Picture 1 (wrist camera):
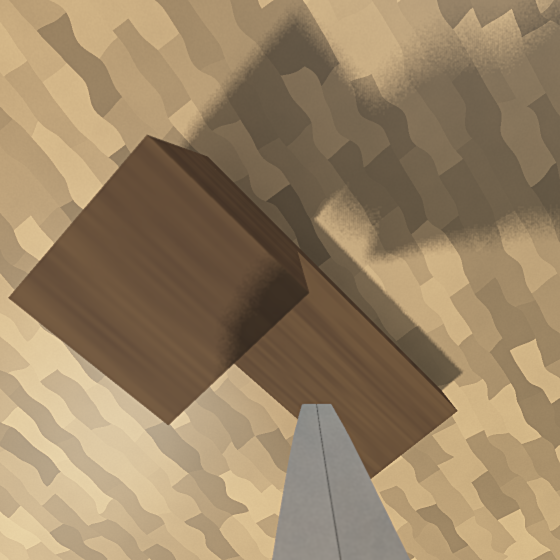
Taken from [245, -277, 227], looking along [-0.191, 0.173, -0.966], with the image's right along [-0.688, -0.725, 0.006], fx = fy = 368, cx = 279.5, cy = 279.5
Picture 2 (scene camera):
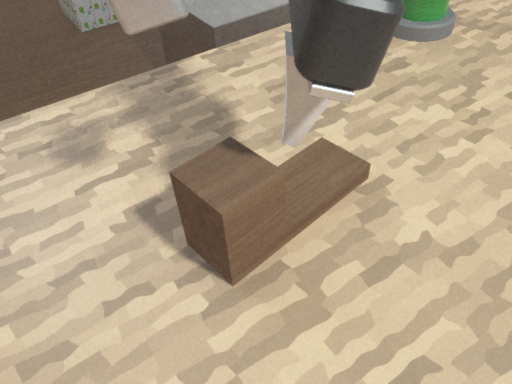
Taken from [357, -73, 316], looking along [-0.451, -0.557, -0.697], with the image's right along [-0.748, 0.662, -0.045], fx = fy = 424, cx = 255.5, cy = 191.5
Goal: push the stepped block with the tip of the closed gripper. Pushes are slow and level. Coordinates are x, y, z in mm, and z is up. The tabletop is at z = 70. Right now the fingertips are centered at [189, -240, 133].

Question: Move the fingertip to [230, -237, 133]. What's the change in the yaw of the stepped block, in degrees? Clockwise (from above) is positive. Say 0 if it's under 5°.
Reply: 0

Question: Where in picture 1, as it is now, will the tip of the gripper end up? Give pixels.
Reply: [210, 326]

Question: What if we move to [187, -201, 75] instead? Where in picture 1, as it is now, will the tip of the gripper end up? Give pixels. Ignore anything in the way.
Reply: [243, 392]

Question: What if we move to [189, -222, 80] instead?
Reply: [273, 366]
